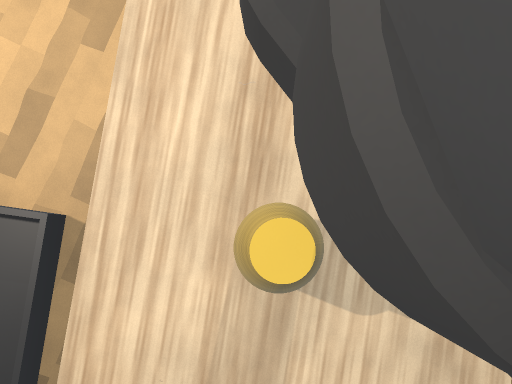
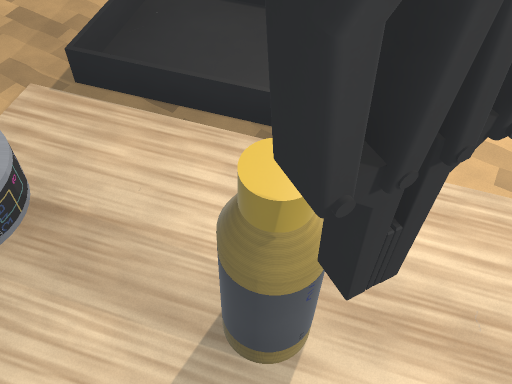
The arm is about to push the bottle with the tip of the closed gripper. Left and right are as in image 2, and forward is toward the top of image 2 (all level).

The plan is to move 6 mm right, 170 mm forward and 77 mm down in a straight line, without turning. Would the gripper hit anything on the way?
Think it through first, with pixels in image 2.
Path of the gripper's tip: (356, 266) to (310, 93)
Height above the table: 112 mm to 34 mm
After 27 mm, a finger hits the bottle at (315, 186).
Answer: Yes
